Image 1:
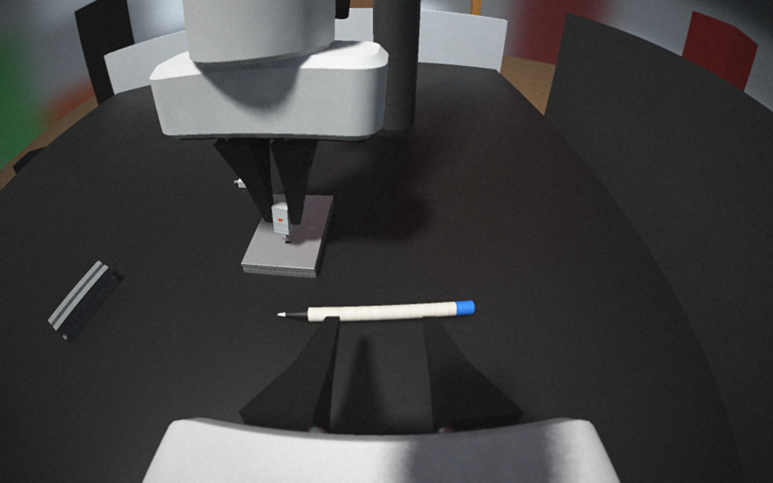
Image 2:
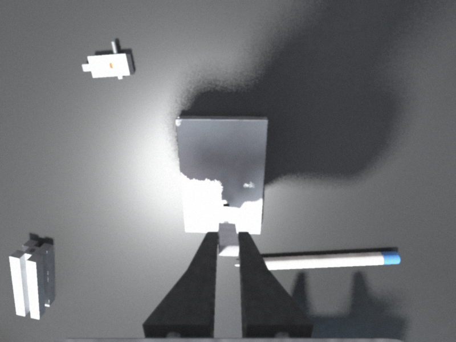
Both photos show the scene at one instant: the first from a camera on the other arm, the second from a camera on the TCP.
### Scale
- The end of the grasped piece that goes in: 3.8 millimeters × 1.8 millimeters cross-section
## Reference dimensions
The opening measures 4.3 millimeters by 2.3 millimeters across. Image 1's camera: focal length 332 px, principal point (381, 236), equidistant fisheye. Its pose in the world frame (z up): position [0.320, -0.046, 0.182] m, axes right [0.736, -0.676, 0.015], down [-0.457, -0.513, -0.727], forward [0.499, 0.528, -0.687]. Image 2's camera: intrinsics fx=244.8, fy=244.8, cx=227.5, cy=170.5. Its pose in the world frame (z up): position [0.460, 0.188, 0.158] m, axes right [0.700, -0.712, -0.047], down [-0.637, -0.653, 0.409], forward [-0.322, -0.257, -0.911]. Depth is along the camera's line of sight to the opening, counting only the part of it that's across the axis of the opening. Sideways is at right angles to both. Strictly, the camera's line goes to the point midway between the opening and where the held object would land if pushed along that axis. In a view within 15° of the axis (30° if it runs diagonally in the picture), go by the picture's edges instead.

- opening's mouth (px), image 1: (288, 242)
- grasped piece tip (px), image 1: (283, 236)
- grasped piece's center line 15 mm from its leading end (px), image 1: (282, 220)
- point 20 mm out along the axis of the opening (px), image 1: (283, 222)
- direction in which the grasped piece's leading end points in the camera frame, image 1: [-0.13, 0.73, 0.67]
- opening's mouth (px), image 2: (226, 205)
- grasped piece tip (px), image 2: (225, 221)
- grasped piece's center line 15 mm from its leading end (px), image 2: (227, 235)
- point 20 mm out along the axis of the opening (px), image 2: (224, 222)
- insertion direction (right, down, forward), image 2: [0.05, -0.41, 0.91]
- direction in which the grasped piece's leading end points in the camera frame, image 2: [-0.07, -0.39, 0.92]
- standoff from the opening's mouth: 11 mm
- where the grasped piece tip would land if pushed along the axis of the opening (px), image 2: (226, 212)
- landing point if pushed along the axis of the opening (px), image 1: (286, 247)
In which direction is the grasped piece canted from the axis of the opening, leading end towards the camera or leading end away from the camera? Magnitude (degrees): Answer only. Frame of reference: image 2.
2 degrees away
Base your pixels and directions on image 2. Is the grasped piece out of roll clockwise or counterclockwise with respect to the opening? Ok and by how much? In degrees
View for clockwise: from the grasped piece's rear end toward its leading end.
Hard to tell from this view: somewhere between 27 degrees clockwise and 24 degrees counterclockwise. A closer look or another angle would help.
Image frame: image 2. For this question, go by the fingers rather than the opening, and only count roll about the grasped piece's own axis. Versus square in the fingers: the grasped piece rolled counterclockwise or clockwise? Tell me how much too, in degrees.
Can't tell exactly from this view: somewhere between 42 degrees clockwise and 9 degrees counterclockwise. A closer look or another angle would help.
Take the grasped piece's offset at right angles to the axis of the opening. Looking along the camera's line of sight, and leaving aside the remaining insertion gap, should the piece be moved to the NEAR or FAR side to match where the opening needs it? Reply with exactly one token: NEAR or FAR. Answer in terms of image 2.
NEAR
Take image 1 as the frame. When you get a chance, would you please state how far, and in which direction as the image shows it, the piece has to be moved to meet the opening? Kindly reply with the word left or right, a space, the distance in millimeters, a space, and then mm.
right 2 mm
